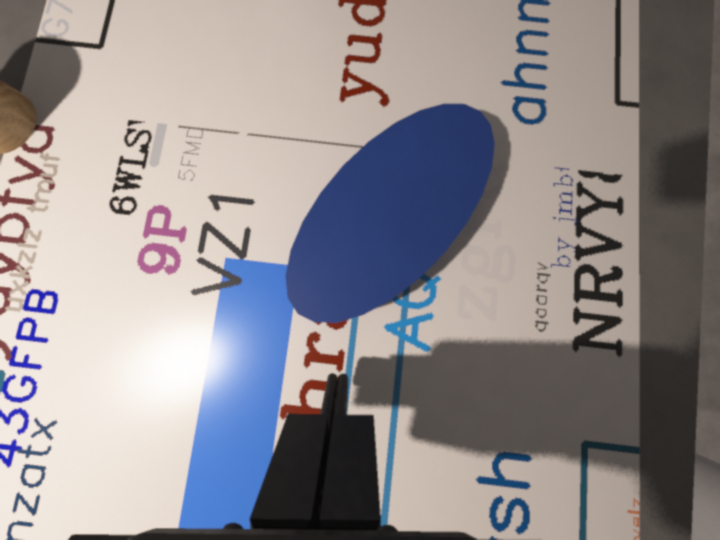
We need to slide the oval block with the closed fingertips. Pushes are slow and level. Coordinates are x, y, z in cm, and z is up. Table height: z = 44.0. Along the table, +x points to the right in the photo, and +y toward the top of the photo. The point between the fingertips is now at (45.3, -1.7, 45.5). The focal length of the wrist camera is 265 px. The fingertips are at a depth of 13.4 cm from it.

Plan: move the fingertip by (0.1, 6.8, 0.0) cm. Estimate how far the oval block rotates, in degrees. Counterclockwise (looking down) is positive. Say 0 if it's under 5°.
-16
